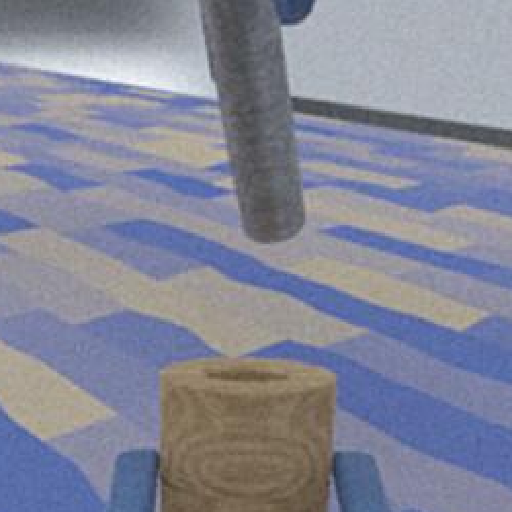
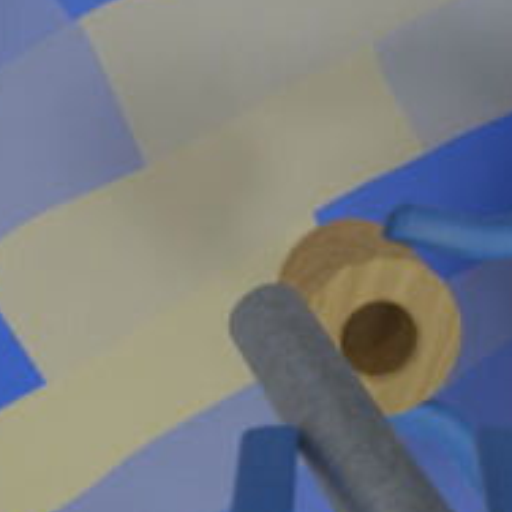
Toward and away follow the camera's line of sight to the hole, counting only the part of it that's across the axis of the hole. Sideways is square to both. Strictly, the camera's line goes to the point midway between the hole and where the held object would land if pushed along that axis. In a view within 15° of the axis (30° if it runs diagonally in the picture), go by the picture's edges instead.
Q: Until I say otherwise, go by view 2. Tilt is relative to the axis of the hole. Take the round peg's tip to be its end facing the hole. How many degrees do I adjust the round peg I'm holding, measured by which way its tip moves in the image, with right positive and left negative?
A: 5.5°
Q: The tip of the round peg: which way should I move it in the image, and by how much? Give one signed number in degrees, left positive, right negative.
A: -5.5°
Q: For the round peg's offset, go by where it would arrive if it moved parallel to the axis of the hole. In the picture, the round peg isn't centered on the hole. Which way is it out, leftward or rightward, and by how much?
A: Leftward, 13 mm
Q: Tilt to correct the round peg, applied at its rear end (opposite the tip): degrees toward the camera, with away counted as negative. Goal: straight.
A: 23.3°
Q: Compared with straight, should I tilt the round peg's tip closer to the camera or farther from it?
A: Farther from the camera.
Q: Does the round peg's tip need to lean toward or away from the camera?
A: It needs to lean away from the camera.
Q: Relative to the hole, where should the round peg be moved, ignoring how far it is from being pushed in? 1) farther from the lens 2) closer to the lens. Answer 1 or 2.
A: 1
